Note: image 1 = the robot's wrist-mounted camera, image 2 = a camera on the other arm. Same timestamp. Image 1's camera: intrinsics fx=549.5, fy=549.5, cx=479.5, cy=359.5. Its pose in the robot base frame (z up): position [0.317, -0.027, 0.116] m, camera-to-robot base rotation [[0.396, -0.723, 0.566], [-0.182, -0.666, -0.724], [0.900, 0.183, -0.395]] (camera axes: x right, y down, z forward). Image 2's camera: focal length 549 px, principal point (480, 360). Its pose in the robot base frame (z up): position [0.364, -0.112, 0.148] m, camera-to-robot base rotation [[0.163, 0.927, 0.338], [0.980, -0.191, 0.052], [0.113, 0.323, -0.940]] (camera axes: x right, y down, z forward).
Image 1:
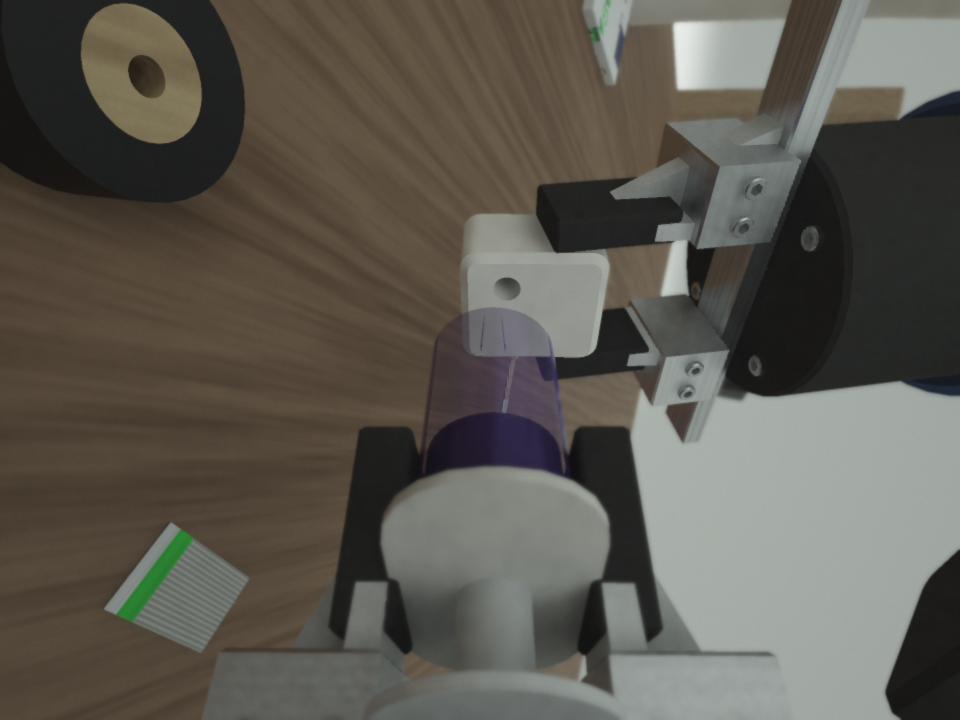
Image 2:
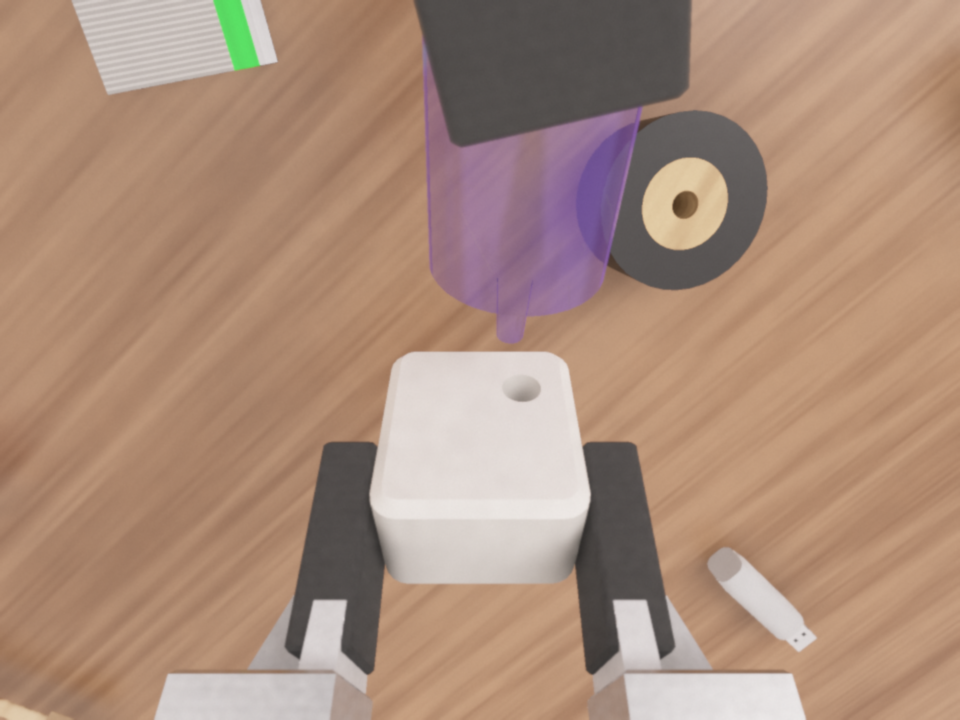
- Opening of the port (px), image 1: (506, 289)
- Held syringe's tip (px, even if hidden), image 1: (492, 319)
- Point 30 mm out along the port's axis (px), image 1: (507, 388)
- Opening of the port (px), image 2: (521, 388)
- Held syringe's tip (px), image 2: (509, 334)
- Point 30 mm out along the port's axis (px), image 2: (534, 200)
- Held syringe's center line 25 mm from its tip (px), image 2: (525, 166)
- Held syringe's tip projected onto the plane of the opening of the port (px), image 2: (507, 375)
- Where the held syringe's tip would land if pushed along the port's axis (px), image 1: (493, 296)

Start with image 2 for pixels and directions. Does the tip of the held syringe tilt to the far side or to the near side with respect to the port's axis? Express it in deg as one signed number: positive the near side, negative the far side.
-1

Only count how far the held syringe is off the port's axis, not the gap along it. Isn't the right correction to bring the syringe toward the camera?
Yes

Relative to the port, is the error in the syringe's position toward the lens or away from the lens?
Away from the lens

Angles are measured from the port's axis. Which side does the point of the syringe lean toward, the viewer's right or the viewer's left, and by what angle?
The viewer's left, 2°

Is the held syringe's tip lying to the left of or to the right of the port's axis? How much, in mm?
Left, 2.2 mm

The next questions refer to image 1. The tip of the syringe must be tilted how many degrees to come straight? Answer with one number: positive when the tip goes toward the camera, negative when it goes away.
+2°

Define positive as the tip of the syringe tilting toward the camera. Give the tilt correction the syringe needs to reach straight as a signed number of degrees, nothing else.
2
